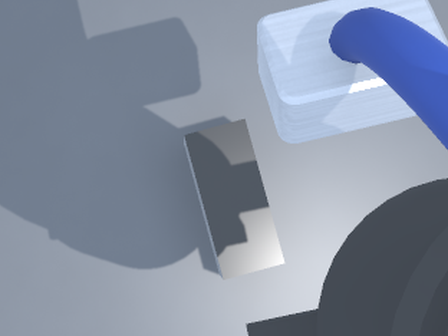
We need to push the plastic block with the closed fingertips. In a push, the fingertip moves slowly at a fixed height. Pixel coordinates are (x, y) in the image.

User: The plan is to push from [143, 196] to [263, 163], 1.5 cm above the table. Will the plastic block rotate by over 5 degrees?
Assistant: Yes

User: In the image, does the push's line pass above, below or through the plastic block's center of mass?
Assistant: Above it

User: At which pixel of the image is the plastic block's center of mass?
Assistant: [231, 199]

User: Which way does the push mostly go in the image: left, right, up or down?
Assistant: right
